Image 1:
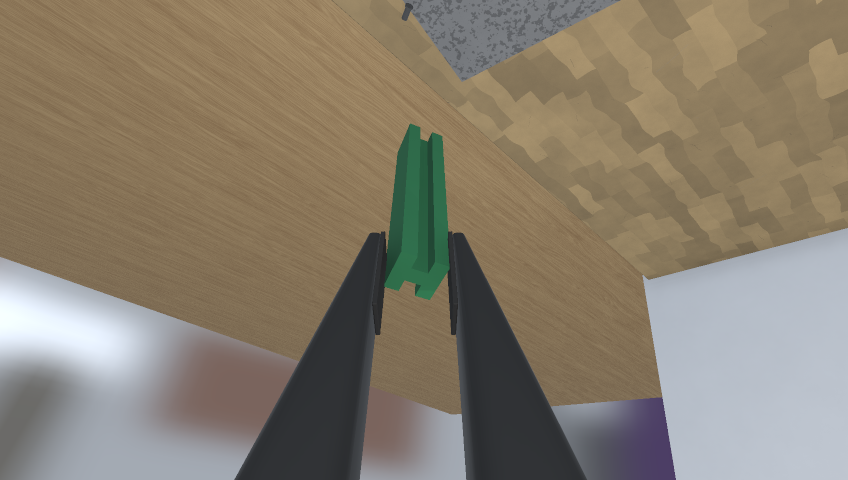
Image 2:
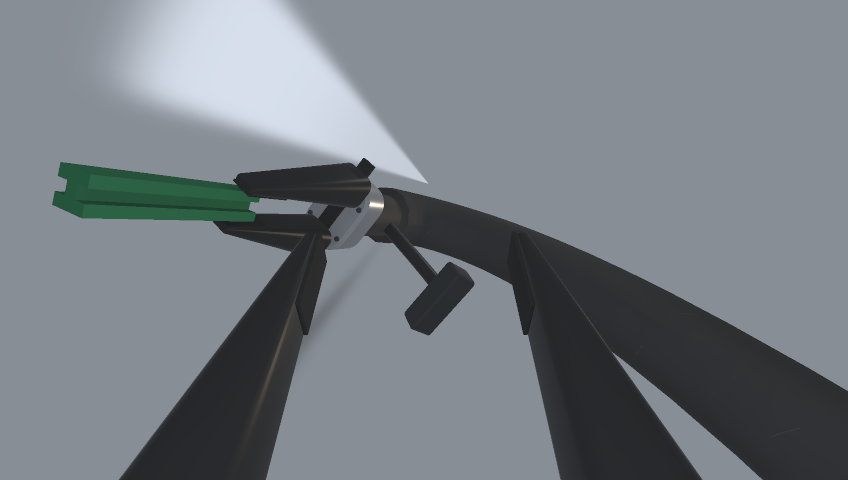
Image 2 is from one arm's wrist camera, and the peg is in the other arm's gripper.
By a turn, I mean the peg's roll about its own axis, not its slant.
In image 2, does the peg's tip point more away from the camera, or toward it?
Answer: Toward
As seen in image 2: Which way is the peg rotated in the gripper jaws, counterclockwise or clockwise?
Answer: Counterclockwise
